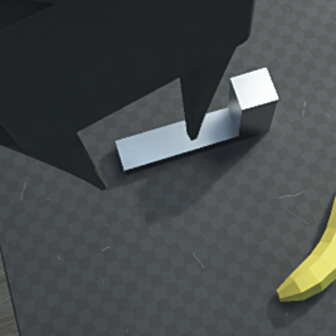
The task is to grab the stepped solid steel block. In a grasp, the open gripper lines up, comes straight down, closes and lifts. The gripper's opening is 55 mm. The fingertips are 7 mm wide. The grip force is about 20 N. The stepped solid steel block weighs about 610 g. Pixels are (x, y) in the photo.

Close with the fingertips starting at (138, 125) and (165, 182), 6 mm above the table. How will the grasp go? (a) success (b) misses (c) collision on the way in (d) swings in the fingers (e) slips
d
